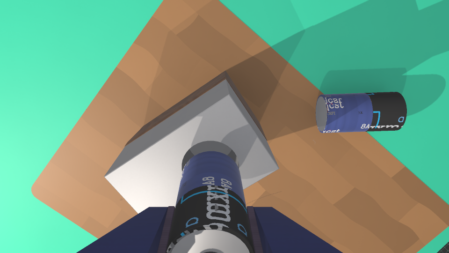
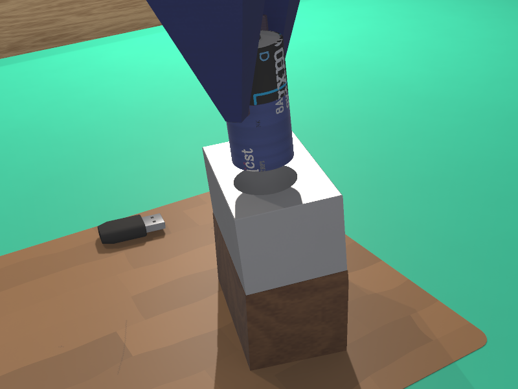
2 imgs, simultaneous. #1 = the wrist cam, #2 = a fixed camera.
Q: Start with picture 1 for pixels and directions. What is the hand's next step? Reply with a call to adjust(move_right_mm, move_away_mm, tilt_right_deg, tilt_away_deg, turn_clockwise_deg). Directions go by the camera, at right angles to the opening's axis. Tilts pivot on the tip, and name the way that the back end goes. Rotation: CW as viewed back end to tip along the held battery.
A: adjust(-0.4, 0.3, 0, 0, 0)

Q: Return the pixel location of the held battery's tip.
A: (211, 177)

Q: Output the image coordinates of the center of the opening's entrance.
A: (210, 167)

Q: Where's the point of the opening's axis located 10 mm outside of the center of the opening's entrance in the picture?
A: (210, 177)

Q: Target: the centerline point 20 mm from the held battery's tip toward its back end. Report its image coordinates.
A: (210, 203)

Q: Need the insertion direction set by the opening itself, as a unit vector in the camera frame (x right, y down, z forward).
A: [-0.03, -0.34, 0.94]

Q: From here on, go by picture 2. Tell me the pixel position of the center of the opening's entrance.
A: (265, 178)

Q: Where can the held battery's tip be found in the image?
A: (263, 157)

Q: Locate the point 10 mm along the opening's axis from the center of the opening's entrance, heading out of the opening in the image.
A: (262, 157)

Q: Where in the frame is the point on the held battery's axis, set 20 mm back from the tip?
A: (257, 113)

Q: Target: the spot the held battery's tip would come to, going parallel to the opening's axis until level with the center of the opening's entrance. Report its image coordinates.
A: (265, 179)

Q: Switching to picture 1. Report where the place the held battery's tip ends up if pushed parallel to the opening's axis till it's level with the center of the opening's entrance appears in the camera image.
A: (211, 166)

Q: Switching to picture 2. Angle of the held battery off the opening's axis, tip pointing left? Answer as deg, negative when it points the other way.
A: 0

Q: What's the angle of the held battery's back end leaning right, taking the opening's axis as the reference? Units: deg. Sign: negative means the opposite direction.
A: 0
